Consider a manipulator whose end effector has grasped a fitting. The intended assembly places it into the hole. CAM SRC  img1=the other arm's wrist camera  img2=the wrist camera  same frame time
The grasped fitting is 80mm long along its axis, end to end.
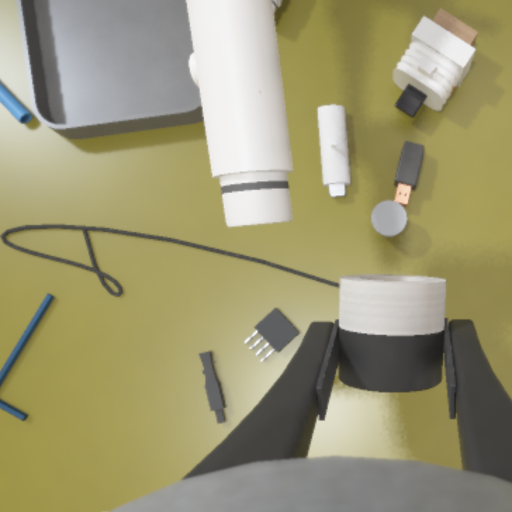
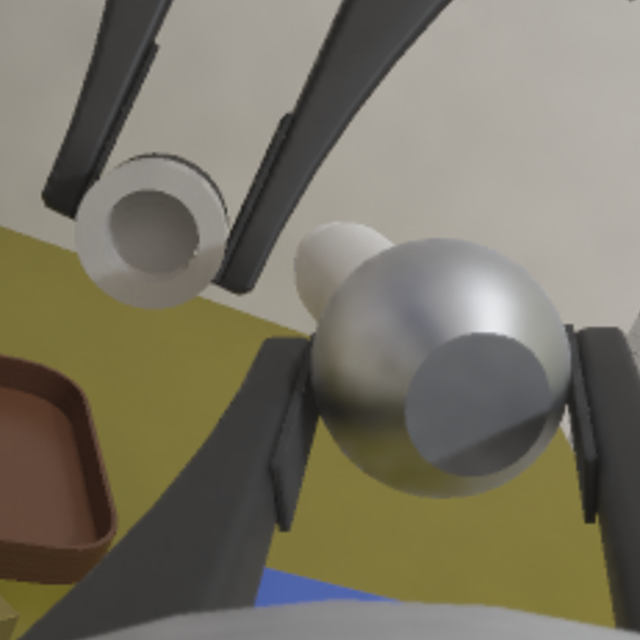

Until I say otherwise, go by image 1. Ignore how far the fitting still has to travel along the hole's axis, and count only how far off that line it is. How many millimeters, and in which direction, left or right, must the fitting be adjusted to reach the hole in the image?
29.1 mm, right

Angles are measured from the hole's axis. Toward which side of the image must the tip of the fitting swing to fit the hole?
Left

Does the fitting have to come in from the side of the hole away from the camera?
No

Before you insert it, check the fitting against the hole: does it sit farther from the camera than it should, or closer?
Closer

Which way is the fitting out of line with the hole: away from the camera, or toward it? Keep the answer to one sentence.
It is out of line toward the camera.
